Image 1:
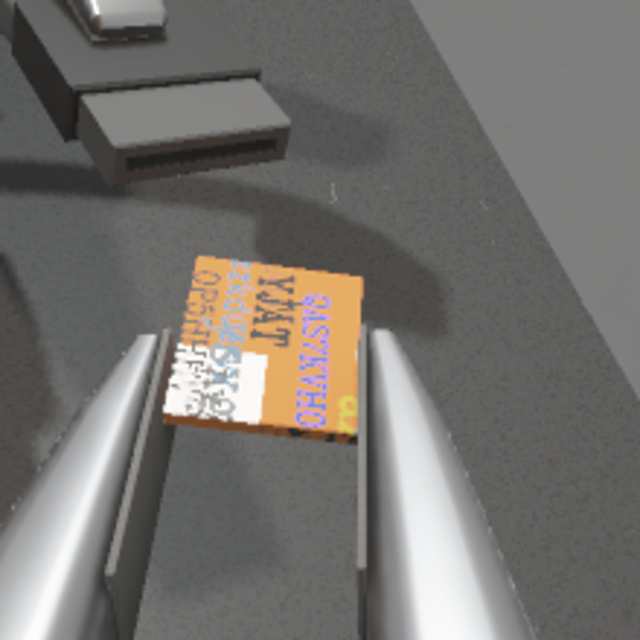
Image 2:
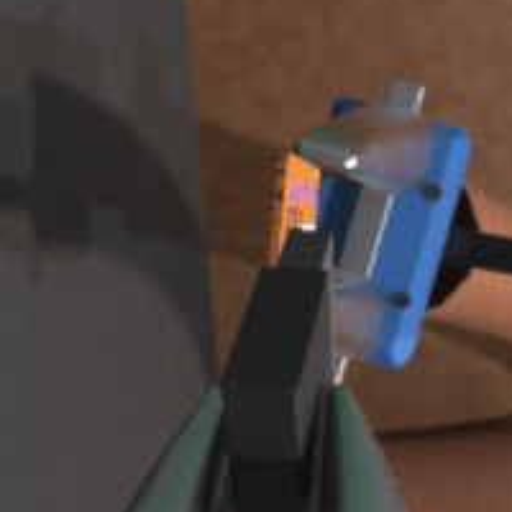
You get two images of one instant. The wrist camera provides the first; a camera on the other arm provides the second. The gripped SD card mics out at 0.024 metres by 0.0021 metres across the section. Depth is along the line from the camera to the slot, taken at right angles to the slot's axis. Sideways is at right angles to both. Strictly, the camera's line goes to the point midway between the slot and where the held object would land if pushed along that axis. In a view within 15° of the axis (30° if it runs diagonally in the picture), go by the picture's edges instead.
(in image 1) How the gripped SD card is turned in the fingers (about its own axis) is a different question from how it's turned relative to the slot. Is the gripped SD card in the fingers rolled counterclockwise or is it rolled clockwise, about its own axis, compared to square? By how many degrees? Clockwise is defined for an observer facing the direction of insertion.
10° clockwise
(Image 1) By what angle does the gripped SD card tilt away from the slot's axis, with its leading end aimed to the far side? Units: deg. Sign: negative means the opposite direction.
+22
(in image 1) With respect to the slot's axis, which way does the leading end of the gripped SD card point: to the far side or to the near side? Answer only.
Far side
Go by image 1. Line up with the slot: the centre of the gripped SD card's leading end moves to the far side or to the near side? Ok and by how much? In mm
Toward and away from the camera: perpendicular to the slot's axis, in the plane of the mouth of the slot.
11 mm to the near side
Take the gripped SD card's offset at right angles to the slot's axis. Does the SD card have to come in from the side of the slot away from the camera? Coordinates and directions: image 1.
Yes
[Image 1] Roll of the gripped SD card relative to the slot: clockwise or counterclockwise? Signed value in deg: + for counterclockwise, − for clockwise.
+2
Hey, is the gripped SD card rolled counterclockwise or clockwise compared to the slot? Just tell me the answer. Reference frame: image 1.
Counterclockwise
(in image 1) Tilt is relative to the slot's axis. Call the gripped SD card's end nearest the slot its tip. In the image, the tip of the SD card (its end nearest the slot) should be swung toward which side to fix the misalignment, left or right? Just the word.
left
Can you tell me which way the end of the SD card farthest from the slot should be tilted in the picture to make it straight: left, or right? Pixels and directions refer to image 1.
Right
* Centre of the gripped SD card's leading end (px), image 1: (279, 271)
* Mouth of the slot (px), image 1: (204, 154)
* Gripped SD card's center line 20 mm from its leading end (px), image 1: (269, 363)
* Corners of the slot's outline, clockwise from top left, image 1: (127, 157), (278, 137), (275, 151), (125, 172)
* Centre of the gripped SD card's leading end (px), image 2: (277, 218)
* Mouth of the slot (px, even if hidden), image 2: (313, 301)
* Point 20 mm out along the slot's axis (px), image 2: (329, 240)
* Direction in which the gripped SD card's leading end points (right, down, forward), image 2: [-0.12, 0.00, -0.99]
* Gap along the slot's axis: 18 mm
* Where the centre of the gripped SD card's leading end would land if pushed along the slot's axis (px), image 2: (257, 272)
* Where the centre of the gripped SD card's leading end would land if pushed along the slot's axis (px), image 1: (226, 199)
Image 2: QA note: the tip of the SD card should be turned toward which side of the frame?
Right
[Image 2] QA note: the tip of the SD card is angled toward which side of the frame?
Left
